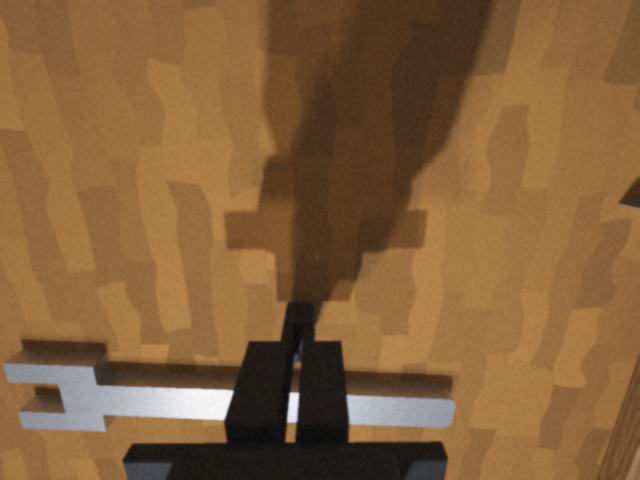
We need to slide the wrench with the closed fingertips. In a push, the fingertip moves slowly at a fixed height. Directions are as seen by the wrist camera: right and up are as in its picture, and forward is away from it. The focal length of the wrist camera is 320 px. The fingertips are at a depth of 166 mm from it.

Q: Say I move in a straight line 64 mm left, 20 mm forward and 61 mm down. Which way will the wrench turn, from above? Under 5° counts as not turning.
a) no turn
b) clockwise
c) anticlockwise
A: a

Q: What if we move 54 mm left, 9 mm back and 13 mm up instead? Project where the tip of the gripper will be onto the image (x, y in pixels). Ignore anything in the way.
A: (189, 299)

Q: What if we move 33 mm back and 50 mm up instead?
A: (296, 219)
